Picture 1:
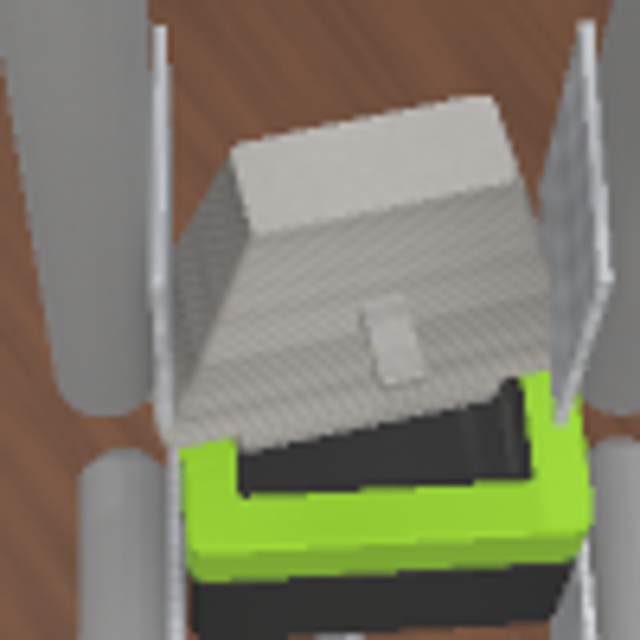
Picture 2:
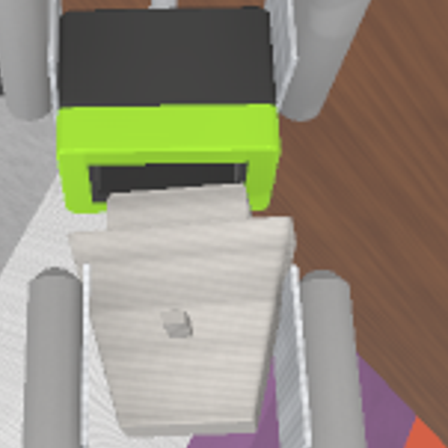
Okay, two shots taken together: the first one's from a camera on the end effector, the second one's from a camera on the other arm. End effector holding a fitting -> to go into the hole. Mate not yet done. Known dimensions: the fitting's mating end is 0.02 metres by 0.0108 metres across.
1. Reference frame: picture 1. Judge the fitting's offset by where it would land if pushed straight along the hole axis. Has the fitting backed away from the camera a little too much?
Yes
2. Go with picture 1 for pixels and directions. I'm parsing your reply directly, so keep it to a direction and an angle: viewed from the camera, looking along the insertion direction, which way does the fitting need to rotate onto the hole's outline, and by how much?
clockwise 9°
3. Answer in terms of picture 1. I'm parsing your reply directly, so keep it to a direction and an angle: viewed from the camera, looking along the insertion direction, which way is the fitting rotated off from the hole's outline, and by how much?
counterclockwise 9°
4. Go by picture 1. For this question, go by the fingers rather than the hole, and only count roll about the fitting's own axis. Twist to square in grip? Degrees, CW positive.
+13°
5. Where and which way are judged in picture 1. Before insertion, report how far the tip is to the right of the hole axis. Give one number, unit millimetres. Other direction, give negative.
-2.5
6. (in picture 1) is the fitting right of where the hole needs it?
no
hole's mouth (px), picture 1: [379, 408]
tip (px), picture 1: [351, 366]
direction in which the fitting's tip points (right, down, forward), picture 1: [0.02, 0.41, 0.91]
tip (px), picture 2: [181, 202]
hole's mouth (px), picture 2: [167, 183]
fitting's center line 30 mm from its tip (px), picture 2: [187, 407]
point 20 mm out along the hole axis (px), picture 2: [170, 316]
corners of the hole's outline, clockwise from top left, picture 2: [94, 167], [241, 165], [236, 198], [98, 200]
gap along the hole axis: 1.8 mm
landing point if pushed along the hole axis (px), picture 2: [180, 191]
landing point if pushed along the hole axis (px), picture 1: [350, 375]
